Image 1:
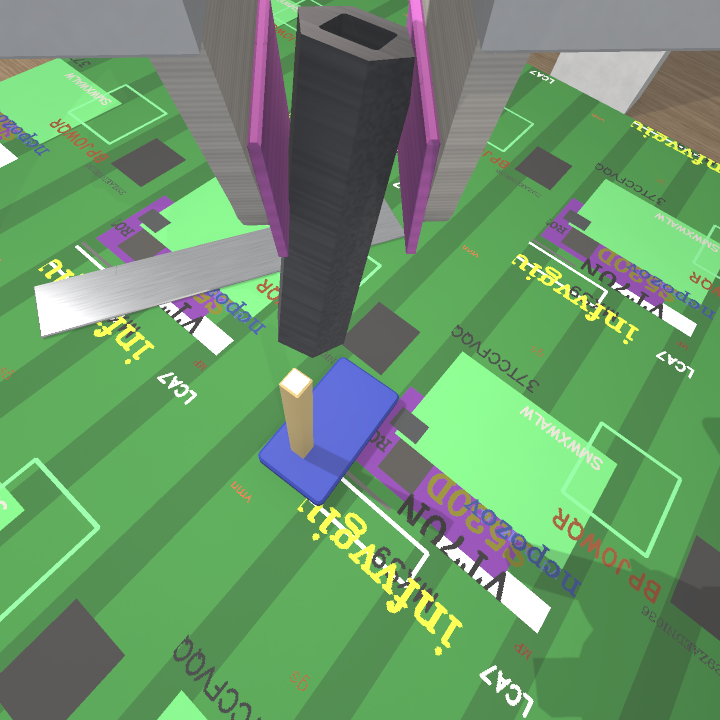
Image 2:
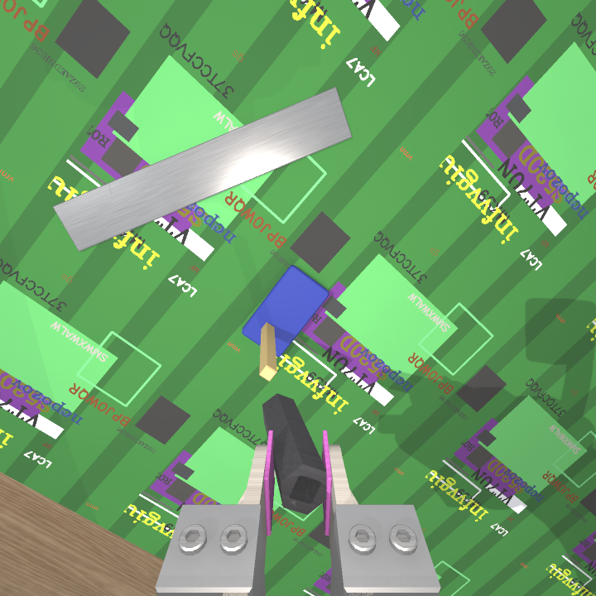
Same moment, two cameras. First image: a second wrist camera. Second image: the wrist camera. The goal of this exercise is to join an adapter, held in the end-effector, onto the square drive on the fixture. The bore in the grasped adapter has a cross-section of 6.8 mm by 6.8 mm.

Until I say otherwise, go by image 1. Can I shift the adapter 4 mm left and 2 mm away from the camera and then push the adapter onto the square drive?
Not yet. Tilt the adapter's back end 7° left and 8° toward the camera, pivoting on its leading end. Twist it 11° clockwise, as seen from its back end. Then make that move, and push it straight on.
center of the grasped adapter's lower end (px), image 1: (310, 328)
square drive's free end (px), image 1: (295, 381)
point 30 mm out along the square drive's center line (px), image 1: (289, 319)
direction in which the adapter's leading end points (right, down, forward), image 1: [-0.20, 0.57, 0.80]
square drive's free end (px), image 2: (268, 374)
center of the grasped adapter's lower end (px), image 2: (278, 410)
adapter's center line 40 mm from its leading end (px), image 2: (298, 468)
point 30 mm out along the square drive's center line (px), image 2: (268, 409)
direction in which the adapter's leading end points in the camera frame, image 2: [-0.19, -0.12, 0.97]
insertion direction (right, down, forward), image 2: [-0.09, -0.26, 0.96]
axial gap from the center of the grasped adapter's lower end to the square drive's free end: 29 mm
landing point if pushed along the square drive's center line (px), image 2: (276, 376)
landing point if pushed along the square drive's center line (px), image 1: (311, 386)
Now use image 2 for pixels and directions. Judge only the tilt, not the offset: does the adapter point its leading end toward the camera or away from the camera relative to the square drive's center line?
away
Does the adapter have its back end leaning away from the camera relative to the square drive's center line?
no
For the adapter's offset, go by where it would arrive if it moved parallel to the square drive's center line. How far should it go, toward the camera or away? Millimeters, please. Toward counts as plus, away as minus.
+1 mm
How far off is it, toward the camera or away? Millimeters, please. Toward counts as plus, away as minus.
-1 mm
